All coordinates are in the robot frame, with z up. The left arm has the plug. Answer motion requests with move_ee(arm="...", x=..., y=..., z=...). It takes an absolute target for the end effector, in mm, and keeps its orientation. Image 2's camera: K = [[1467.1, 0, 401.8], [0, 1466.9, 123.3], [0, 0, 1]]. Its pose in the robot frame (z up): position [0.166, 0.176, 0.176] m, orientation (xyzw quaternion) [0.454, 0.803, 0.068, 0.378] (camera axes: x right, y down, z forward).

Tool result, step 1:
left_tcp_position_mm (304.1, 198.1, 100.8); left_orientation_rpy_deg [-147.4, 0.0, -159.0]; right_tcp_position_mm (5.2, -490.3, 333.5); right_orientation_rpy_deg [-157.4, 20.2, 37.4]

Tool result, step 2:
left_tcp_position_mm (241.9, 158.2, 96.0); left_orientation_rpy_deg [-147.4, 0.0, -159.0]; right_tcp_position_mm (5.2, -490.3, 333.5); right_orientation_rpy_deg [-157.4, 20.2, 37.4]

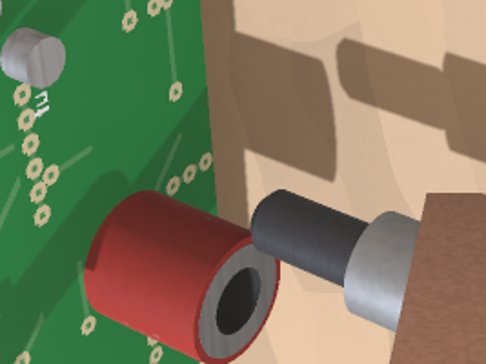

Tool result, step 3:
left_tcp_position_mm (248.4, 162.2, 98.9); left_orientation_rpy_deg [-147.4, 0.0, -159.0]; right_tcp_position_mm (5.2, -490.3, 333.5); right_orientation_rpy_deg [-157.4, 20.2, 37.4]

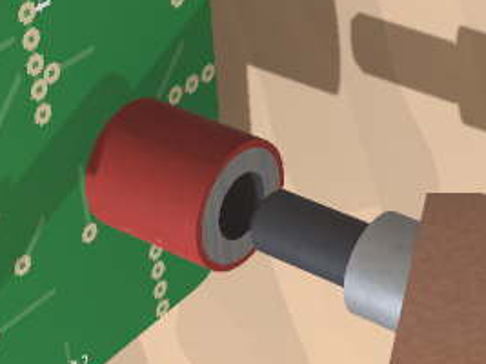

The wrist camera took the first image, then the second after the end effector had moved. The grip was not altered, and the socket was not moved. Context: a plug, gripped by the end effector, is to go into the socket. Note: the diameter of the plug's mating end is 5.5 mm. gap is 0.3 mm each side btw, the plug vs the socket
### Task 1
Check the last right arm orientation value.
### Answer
[-157.4, 20.2, 37.4]
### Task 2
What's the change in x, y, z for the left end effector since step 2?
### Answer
(6.5, 4.0, 2.9)
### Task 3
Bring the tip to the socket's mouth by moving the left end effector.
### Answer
move_ee(arm="left", x=249.3, y=159.8, z=98.7)
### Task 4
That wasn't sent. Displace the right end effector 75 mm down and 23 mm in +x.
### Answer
move_ee(arm="right", x=28.2, y=-490.3, z=258.5)
